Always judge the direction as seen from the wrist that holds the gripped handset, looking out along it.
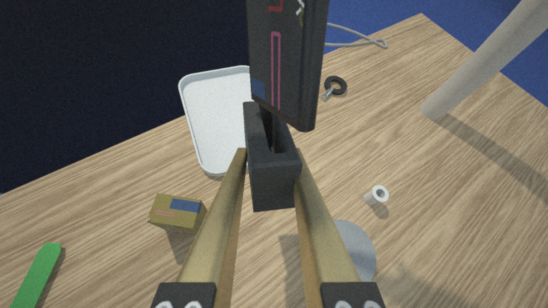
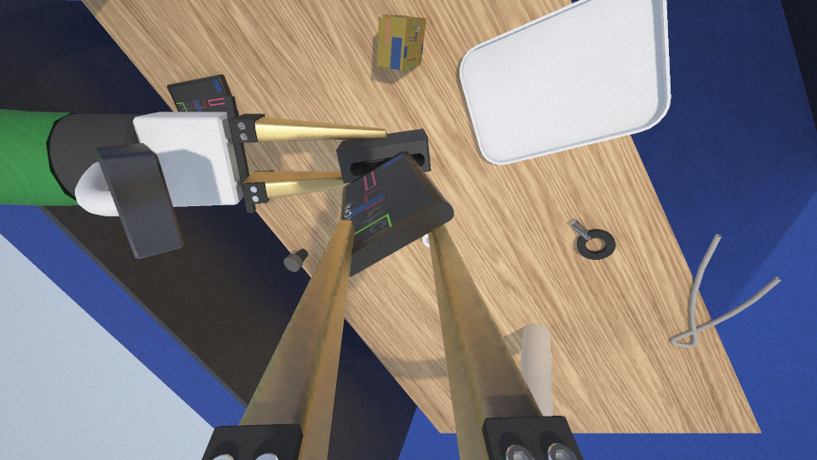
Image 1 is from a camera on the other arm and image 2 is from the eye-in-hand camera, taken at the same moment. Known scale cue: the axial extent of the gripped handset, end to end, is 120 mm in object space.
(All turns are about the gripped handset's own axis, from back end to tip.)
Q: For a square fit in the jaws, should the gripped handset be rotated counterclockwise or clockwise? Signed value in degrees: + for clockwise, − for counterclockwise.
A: 29
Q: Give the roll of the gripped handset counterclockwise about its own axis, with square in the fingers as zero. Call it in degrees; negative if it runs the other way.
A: 29
